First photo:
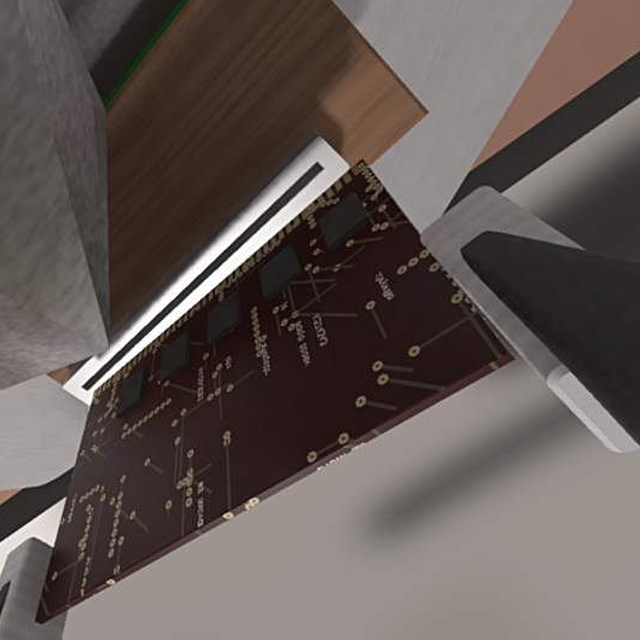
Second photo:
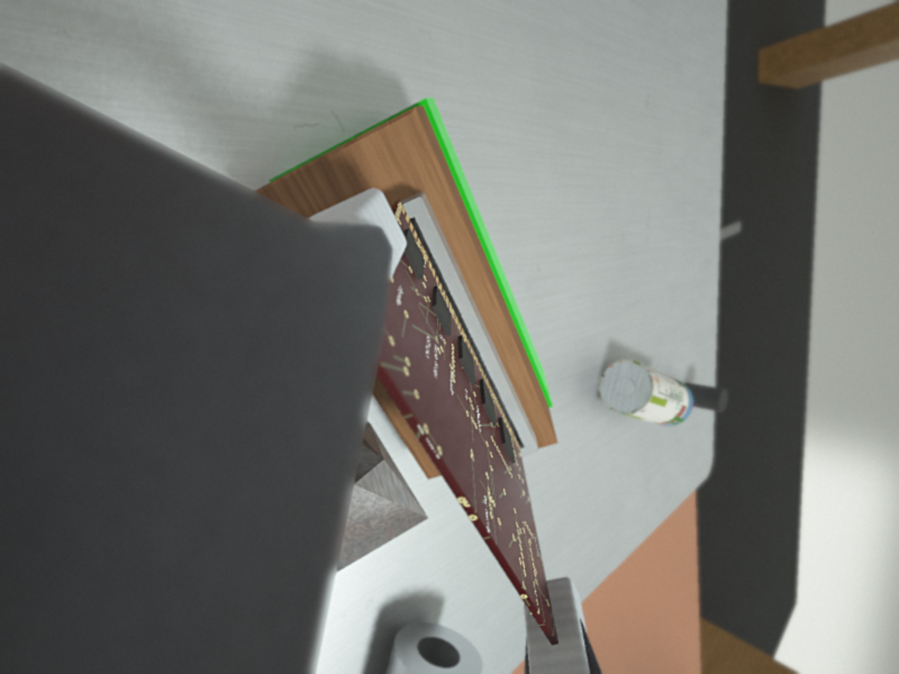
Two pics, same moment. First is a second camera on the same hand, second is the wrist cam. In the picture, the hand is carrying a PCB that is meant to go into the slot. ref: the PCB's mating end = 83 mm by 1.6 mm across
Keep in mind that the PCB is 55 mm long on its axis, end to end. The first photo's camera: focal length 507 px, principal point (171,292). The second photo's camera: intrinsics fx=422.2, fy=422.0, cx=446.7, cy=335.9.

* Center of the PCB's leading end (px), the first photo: (208,295)
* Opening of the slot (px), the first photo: (185,292)
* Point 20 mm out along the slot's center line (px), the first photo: (183,341)
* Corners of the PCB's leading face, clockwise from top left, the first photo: (98,386), (353,165), (358,171), (103,389)
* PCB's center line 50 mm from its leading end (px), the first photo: (208,496)
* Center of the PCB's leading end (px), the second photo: (467,345)
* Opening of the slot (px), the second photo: (473,350)
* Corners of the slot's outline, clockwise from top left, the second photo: (409,225), (416,222), (522,444), (517,445)
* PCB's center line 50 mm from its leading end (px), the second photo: (480,505)
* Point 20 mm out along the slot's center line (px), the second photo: (474,391)
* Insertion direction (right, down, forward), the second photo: [0.05, -0.49, 0.87]
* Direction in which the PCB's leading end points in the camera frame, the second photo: [0.00, -0.52, 0.85]
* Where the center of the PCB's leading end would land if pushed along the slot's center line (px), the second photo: (467,330)
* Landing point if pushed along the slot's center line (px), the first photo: (208,277)
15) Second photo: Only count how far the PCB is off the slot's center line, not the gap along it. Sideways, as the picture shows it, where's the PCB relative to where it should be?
Too far left
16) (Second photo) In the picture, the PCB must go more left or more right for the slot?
More right
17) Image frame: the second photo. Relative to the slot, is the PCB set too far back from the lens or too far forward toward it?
Too far forward toward the lens, 7 mm.
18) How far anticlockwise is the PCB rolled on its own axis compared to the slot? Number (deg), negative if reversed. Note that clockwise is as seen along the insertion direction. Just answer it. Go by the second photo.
-1
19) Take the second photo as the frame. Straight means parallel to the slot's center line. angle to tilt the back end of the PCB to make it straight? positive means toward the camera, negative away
+2°
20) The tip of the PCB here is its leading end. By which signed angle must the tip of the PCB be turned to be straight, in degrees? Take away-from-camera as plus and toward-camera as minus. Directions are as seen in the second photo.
+2°
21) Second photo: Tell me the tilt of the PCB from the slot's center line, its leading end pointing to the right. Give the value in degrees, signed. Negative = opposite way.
-3
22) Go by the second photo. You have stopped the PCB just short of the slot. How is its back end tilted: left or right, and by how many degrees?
Right, 3°
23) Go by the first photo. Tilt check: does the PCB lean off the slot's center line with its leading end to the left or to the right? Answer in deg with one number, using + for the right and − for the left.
0
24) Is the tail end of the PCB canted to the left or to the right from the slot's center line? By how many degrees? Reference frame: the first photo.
0°
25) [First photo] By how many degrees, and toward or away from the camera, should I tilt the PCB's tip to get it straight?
3 degrees, away from the camera.
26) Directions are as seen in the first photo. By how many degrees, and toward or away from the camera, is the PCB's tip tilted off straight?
3 degrees, toward the camera.
